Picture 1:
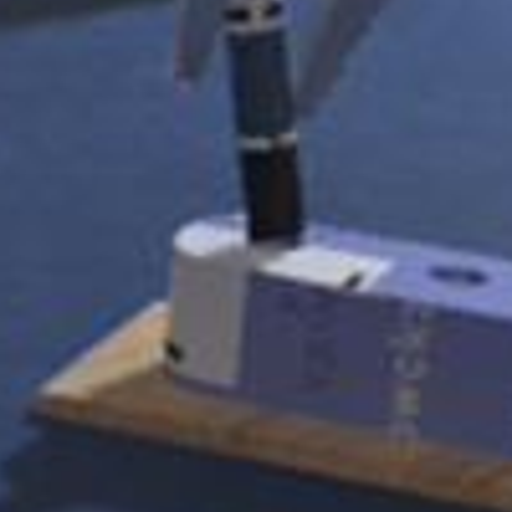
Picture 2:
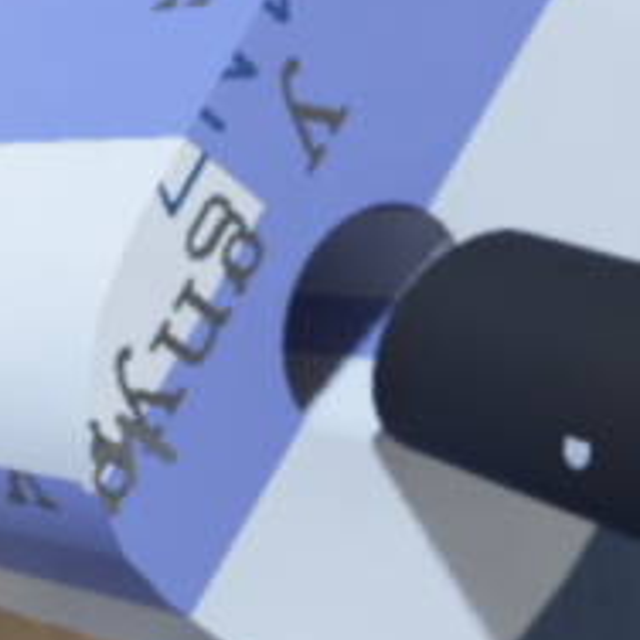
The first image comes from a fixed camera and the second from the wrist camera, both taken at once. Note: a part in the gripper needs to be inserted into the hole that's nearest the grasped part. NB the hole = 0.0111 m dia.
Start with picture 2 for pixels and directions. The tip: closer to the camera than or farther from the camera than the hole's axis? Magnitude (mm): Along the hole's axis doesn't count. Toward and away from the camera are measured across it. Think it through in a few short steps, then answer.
Picture 2: tip at (461, 340), hole at (377, 324)
Picture 1: tip at (276, 233), hole at (275, 241)
Let g be the gap along the axis, d the offset away from picture 2's camera, and s the offset downward in picture 2
s ≈ 0.4 mm
In picture 2 it looks 3.4 mm out along the axis: 0.75 g + 0.66 d = 3.4
In picture 1 it looks 1.4 mm out along the axis: 0.96 g - 0.27 d - 0.05 s = 1.4
Solving: g = 2.2 mm, d = 2.6 mm
=> farther, 2.6 mm

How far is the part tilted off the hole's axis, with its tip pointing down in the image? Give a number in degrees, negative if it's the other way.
-12

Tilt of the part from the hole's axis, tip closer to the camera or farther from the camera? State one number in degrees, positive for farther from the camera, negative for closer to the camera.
1

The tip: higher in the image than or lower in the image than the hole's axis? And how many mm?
lower, 0.4 mm
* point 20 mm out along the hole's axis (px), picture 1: (287, 131)
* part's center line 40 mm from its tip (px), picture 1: (252, 13)
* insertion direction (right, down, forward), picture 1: [-0.10, 0.98, 0.19]
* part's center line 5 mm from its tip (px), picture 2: (557, 372)
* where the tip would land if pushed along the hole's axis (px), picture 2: (419, 337)
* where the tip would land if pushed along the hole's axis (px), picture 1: (275, 245)
